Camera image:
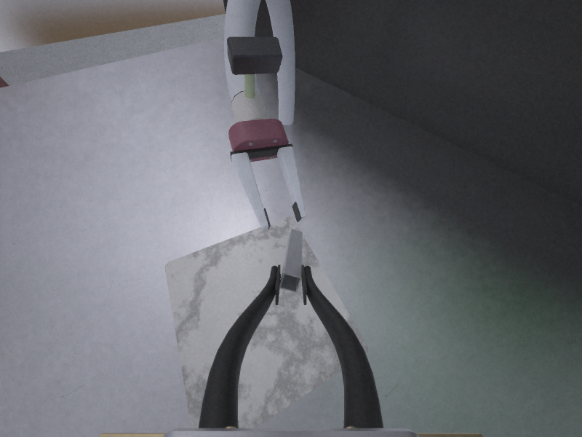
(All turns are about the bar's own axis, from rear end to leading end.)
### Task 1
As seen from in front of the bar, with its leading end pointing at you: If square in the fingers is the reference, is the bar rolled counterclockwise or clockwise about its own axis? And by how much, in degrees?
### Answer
Counterclockwise, 15°

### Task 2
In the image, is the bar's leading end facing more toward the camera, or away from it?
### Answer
Away
